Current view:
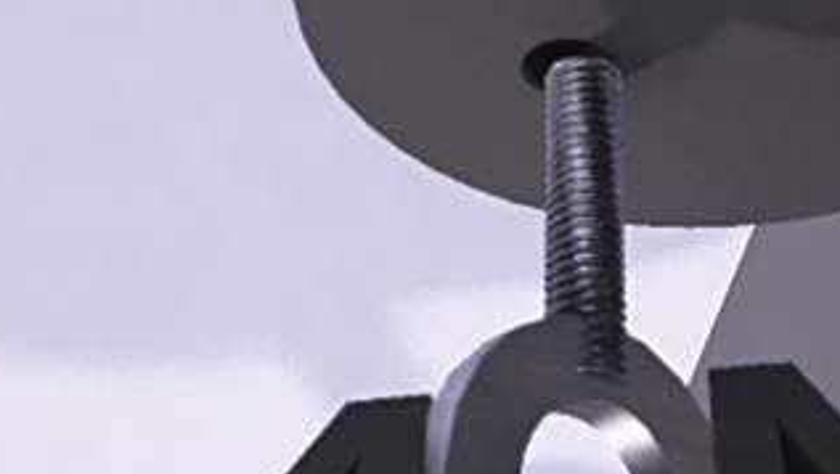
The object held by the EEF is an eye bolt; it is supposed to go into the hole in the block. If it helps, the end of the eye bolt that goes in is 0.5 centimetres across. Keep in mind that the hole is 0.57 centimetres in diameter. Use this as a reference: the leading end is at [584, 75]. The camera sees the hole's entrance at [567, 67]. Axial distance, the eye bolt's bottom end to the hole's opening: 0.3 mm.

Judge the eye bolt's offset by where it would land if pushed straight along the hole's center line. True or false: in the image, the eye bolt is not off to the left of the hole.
True
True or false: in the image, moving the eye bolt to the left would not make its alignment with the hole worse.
True
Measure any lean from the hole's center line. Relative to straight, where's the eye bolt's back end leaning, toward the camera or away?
It's leaning away from the camera.
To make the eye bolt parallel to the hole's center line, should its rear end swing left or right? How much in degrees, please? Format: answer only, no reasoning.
1° right
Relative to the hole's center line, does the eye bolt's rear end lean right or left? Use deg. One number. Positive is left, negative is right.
1
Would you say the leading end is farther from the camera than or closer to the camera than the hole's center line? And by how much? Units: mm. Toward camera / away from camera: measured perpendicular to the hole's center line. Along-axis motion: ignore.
0.5 mm farther
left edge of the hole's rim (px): [523, 68]
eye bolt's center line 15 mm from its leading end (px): [585, 288]
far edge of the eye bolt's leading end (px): [584, 94]
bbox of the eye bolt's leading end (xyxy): [547, 54, 620, 94]
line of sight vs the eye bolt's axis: 57°
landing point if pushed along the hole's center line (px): [583, 71]
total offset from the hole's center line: 1.2 mm
